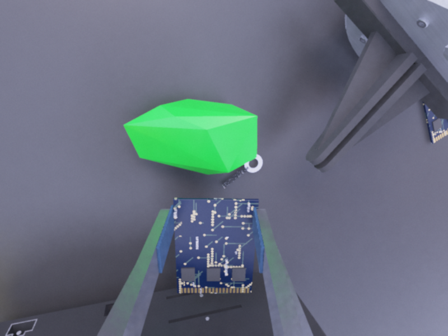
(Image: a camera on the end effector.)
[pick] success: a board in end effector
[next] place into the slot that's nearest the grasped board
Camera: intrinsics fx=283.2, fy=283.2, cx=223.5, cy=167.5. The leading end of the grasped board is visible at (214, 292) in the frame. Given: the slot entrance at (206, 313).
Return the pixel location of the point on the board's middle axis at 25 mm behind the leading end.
(215, 257)

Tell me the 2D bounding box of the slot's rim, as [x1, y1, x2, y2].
[168, 304, 241, 323]

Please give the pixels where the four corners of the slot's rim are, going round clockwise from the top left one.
(168, 320), (240, 304), (241, 307), (168, 323)

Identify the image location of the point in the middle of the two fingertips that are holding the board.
(213, 215)

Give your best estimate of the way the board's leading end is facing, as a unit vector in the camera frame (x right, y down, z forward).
[-0.03, 0.93, 0.37]

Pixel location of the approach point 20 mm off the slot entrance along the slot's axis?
(204, 285)

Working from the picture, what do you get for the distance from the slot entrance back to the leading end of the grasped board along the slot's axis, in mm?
13

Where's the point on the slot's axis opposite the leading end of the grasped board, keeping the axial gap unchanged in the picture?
(205, 295)

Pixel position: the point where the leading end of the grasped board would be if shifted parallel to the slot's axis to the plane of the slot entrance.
(214, 309)

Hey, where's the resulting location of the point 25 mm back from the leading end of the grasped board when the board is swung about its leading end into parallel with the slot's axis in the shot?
(213, 255)

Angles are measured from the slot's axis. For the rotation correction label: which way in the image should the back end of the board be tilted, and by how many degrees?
Left, 2°

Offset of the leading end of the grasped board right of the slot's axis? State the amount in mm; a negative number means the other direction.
5

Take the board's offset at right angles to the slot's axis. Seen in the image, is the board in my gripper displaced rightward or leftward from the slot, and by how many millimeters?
Rightward, 5 mm

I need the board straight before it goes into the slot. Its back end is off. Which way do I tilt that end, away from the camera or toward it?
Away from the camera.

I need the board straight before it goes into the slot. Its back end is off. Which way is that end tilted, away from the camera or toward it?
Toward the camera.

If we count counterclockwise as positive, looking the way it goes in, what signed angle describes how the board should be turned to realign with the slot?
13°

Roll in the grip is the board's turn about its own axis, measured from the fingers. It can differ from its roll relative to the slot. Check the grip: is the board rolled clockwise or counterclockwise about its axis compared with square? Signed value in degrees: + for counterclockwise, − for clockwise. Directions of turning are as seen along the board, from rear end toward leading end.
2

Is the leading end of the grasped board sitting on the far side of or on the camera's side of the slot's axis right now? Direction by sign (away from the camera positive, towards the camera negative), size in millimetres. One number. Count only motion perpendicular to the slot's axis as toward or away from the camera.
2

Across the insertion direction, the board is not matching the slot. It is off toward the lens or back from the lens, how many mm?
Back from the lens, 2 mm.

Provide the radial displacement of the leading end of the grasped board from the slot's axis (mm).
6
